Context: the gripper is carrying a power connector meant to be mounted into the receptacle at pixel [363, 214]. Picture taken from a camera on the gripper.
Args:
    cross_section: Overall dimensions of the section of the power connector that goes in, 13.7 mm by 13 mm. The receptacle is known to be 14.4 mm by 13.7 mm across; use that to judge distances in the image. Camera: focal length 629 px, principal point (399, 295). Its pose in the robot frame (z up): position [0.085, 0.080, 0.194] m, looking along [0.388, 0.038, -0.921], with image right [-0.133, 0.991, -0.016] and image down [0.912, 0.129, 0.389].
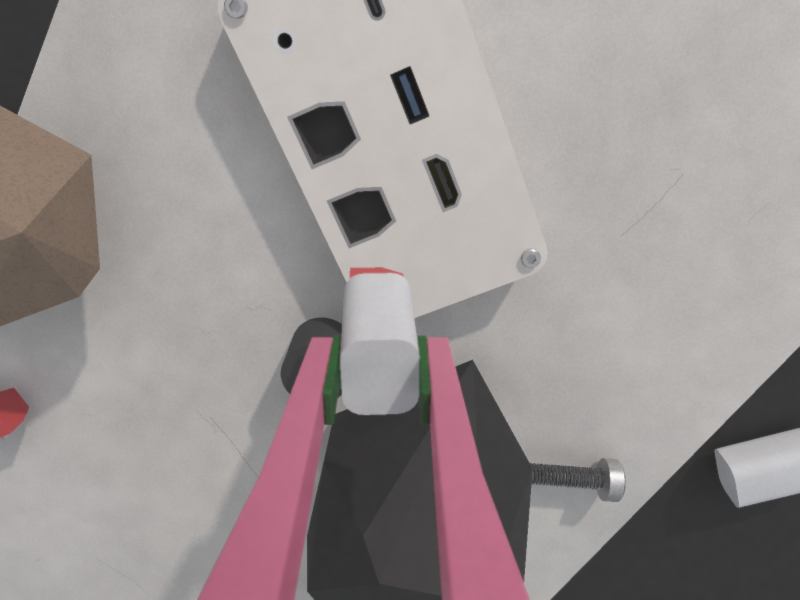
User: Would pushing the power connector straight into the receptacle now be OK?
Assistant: No. Tilt the power connector's rear end 5 degrees to the left and 5 degrees toward the viewer, pivoting on its tip. Turn it 23 degrees anticlockwise, as seen from its rear end. Shift the power connector 7.5 mm to the left and 11.5 mm toward the viewer. Then slide it straight in.
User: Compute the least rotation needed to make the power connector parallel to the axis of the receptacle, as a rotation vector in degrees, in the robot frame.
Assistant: [4, -5, 0]
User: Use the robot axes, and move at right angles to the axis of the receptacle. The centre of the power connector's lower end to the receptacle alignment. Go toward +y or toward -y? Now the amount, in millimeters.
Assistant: 6.8 mm -y
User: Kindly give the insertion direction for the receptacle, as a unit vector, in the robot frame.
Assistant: [0.00, 0.00, -1.00]
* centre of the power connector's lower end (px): (376, 289)
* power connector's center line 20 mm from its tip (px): (378, 329)
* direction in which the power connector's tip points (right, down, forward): [-0.05, -0.48, 0.88]
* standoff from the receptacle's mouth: 26.3 mm
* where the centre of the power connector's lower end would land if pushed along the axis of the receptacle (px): (381, 255)
